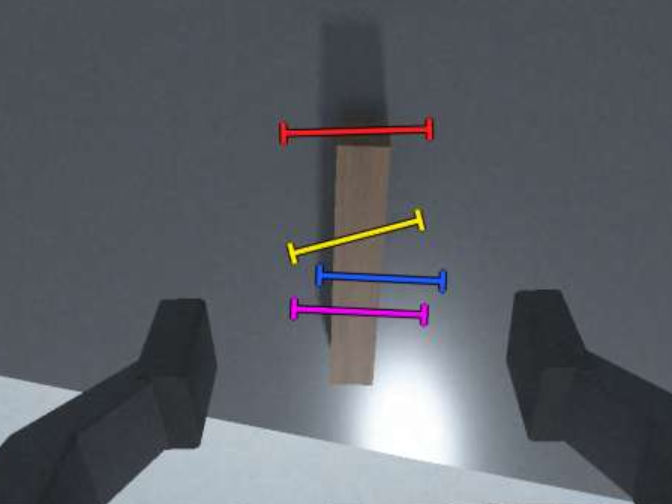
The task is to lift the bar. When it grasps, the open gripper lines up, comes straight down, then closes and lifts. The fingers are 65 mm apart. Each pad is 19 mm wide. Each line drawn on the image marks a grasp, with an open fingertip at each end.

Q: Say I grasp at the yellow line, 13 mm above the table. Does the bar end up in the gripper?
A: Yes
